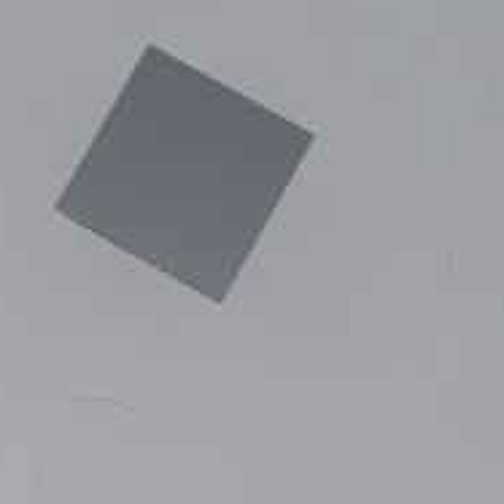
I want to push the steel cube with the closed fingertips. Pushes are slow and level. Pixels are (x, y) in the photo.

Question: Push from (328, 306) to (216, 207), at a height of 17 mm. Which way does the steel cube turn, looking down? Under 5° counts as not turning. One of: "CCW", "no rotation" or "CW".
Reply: no rotation
